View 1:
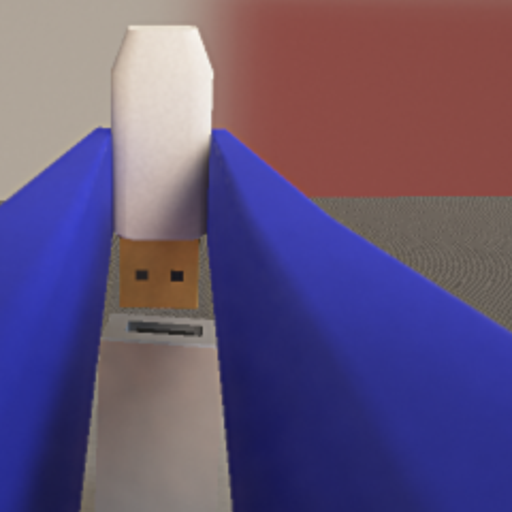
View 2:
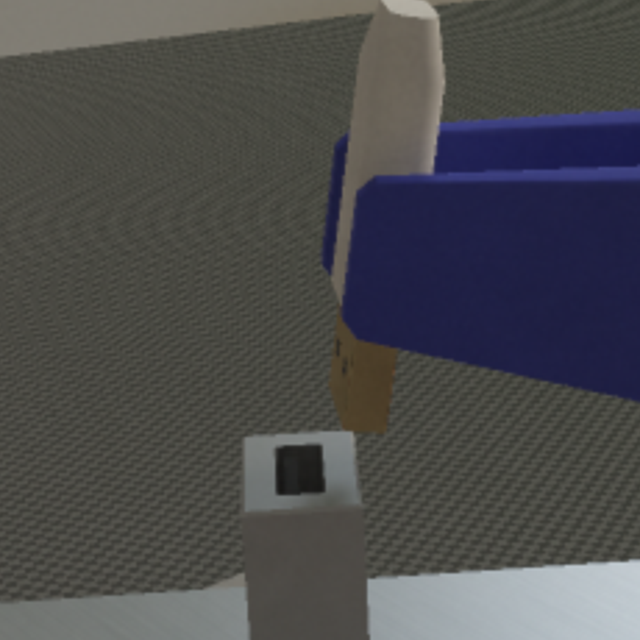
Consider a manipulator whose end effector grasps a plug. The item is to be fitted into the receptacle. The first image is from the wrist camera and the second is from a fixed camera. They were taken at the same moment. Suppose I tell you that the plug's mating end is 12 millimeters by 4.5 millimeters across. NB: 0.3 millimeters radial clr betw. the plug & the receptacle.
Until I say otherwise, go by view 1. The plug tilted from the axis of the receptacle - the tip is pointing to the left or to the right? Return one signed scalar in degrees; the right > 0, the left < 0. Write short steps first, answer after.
Tip at [158, 302]
30 mm back along its center line: [161, 114]
If it were straight, that would be at [166, 109]
The difference has a component of 4.4 px to the left
At about 6.87 px/mm, that's 4.4 / 6.87 = 0.6 mm
Its upper end leans asin(0.6 / 30) = 1° that way, so its tip points to the right
=> +1
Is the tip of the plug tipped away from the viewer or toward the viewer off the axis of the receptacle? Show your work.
If it were straight, the plug would be seen about 71° from end-on
It's seen about 62° from end-on
Its upper end leans 71 - 62 = 9° toward the viewer, so its tip points away from the viewer
=> Away
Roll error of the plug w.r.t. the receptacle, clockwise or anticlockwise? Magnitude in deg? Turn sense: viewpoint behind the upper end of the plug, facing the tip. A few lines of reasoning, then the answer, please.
Across its tip, its midline runs from [120, 301] to [197, 302]
Matched to the receptacle, that would run from [120, 300] to [197, 304]
So it's rolled about 5° anticlockwise
=> 5° anticlockwise
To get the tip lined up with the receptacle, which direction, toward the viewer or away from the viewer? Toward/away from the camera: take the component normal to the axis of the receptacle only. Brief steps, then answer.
View 1: tip at [158, 302], receptacle at [164, 328]
View 2: tip at [356, 409], receptacle at [299, 469]
Let g be the gap along the axis, d the offset away from view 1's camera, and s the offset to the right in view 1
s ≈ -1.1 mm
In view 1 it looks 4.0 mm out along the axis: 0.94 g + 0.35 d = 4.0
In view 2 it looks 6.2 mm across the axis (right is positive): -1.0 d - 0.07 s = 6.2
Solving: g = 6.5 mm, d = -6.1 mm
=> Away
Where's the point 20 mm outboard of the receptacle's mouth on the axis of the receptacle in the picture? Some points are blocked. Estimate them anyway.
[169, 209]
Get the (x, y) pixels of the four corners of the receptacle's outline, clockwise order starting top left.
[128, 320], [203, 325], [202, 336], [124, 331]
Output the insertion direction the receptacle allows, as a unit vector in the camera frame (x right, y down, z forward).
[-0.03, 0.98, 0.18]
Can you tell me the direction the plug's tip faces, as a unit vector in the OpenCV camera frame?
[0.00, 0.94, 0.34]
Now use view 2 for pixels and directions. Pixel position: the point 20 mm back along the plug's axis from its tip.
[380, 226]
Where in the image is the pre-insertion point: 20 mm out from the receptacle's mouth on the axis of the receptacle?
[288, 288]
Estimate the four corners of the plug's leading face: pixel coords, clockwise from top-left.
[327, 386], [369, 388], [386, 434], [342, 432]
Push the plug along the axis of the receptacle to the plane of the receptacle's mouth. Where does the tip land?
[359, 467]
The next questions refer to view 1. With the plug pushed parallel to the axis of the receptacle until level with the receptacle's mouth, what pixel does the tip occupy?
[157, 342]
